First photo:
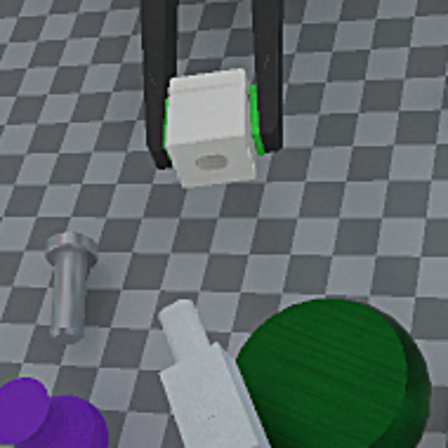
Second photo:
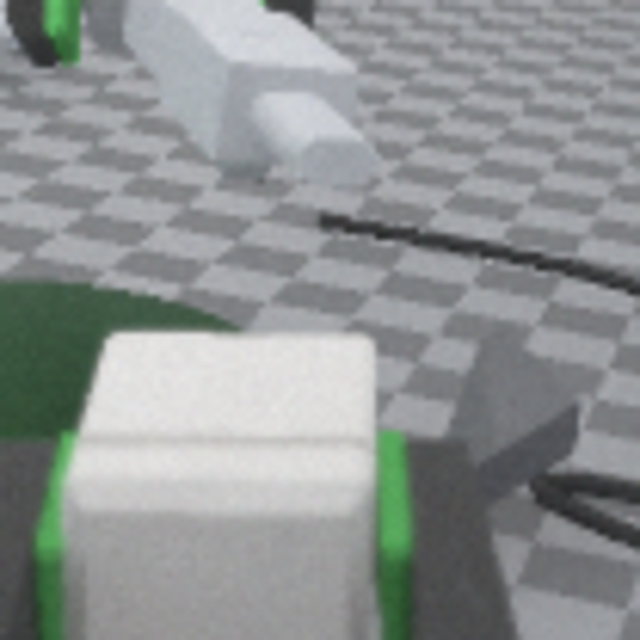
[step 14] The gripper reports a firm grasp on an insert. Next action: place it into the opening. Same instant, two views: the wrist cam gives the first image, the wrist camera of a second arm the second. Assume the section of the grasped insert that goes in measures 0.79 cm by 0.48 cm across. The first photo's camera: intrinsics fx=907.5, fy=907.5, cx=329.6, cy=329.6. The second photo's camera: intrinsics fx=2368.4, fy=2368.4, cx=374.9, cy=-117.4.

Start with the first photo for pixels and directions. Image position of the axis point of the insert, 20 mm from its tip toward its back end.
(204, 384)

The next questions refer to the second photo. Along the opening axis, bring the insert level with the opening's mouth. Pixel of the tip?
(322, 374)

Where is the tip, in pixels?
(338, 163)

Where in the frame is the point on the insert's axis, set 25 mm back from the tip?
(261, 90)

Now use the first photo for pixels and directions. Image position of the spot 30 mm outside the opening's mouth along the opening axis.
(209, 262)

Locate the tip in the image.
(175, 309)

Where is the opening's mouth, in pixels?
(212, 162)

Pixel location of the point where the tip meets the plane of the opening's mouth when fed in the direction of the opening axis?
(183, 152)

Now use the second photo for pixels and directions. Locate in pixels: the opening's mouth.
(241, 436)

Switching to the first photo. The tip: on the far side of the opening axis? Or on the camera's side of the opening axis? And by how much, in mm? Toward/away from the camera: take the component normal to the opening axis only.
3.1 mm to the camera's side

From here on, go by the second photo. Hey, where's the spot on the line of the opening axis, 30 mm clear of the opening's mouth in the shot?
(264, 277)

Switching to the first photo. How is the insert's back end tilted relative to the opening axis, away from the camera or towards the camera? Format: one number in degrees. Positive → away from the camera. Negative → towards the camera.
-4

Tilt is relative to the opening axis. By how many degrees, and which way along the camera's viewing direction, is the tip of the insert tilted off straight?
4° away from the camera

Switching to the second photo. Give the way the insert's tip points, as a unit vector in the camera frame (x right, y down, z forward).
[0.32, 0.18, -0.93]

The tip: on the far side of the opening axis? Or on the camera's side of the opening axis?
Camera's side

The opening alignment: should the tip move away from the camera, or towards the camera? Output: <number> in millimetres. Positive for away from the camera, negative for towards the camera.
+5.5

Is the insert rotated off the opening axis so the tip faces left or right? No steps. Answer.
Right
